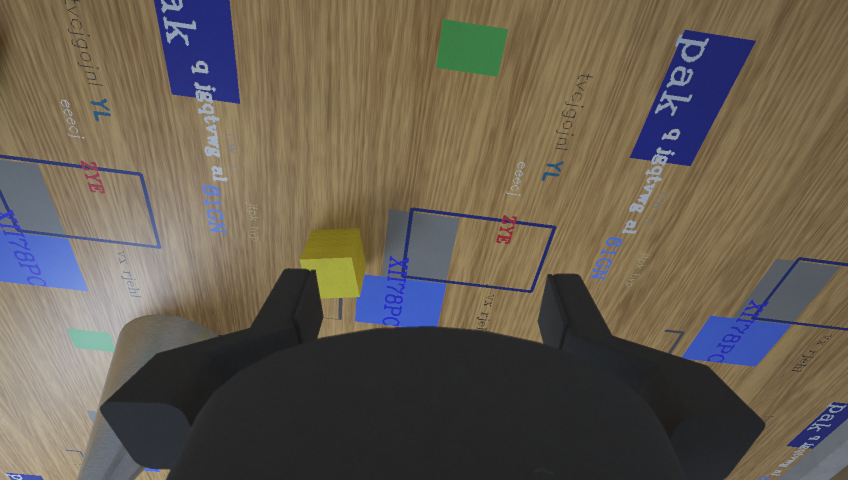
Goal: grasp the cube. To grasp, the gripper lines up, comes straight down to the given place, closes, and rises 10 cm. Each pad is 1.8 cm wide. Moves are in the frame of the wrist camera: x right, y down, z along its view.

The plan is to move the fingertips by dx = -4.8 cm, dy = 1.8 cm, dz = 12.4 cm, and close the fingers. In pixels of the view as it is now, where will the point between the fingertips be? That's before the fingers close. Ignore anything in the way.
(341, 300)

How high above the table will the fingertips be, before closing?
0.9 cm

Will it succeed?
No.

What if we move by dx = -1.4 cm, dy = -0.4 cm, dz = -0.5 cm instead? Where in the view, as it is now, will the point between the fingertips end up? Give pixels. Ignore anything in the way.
(379, 281)

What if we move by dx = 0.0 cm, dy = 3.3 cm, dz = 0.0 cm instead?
(430, 413)

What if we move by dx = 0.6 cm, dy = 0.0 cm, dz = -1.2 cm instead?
(455, 301)

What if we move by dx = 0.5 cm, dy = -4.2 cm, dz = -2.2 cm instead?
(455, 124)

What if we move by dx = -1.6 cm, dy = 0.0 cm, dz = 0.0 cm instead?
(372, 295)

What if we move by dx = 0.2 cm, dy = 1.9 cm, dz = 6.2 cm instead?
(432, 323)

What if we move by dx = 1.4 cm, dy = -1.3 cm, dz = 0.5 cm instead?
(477, 249)

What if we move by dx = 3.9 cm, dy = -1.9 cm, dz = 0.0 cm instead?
(570, 228)
